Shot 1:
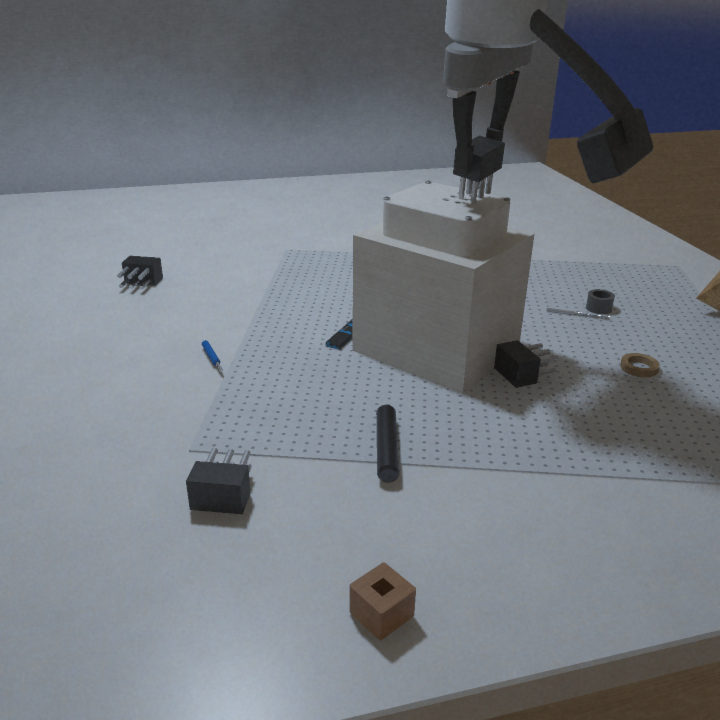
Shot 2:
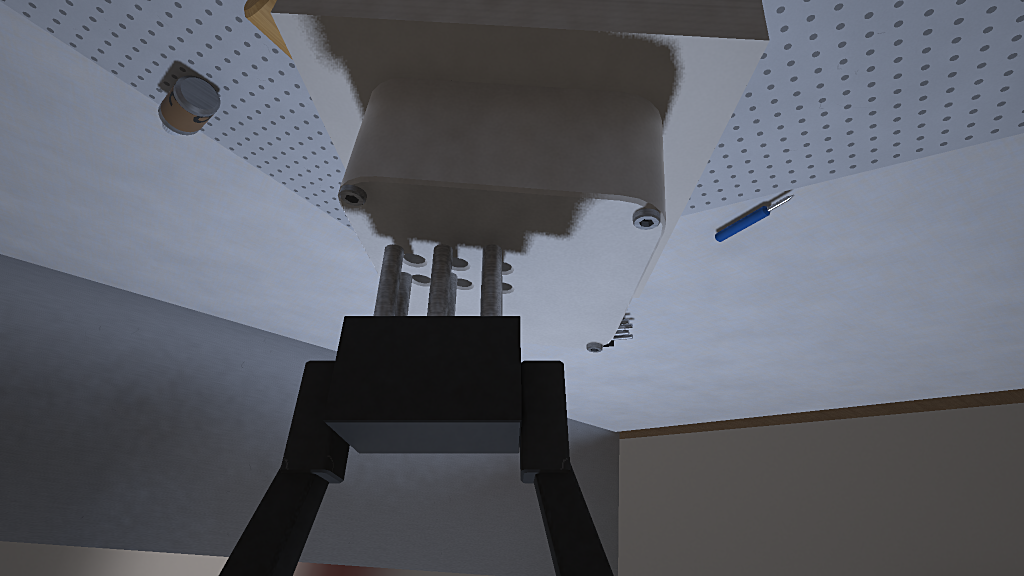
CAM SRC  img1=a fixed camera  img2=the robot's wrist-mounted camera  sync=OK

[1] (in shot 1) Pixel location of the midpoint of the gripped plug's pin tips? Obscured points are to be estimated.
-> x=474, y=195

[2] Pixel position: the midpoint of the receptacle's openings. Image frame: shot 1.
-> x=459, y=197

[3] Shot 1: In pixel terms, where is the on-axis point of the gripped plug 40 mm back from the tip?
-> x=479, y=150

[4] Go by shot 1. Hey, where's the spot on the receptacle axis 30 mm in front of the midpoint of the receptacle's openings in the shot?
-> x=462, y=162

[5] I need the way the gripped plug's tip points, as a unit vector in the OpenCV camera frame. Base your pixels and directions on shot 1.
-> [-0.01, 0.79, 0.62]

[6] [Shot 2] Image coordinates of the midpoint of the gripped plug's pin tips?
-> x=446, y=263

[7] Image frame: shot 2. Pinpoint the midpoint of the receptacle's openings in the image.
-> x=459, y=274

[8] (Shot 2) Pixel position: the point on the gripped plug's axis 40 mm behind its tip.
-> x=433, y=419

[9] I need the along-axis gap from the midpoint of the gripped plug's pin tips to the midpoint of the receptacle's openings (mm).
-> 4.3 mm

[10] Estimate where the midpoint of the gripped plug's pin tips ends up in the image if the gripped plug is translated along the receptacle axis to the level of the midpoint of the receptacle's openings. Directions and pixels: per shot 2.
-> x=448, y=249

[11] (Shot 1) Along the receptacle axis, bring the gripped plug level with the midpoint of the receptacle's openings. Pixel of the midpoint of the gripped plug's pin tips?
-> x=474, y=200

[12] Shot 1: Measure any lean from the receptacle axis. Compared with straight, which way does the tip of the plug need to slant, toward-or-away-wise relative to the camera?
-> Toward the camera

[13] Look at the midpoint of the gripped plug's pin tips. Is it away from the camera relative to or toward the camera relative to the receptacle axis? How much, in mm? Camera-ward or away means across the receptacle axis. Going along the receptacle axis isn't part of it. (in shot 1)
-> Toward, 5.5 mm

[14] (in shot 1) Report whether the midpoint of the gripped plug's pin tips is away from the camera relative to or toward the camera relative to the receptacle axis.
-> Toward

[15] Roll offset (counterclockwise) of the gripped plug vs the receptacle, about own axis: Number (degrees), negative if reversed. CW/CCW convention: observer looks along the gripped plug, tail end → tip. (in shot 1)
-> -1

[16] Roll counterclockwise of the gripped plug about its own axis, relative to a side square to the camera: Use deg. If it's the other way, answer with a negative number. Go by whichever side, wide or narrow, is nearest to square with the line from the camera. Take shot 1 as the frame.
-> -29
